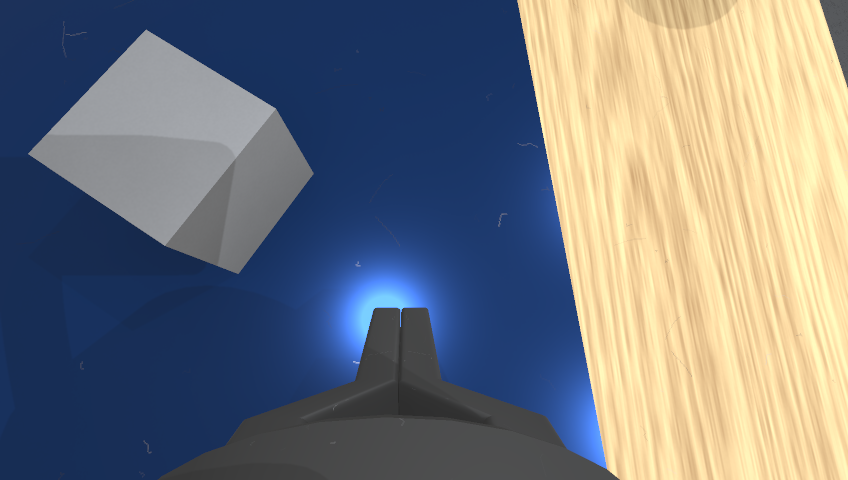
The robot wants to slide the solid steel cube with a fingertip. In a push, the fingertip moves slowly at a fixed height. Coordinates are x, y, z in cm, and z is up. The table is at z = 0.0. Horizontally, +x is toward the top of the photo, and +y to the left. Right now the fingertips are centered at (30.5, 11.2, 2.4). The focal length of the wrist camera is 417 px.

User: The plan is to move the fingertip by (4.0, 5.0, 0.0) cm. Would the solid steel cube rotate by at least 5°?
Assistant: No

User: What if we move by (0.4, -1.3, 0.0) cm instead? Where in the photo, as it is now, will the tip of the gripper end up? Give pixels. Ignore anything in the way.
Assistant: (450, 321)

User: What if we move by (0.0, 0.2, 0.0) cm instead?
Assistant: (392, 336)

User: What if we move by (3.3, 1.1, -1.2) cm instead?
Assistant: (366, 227)
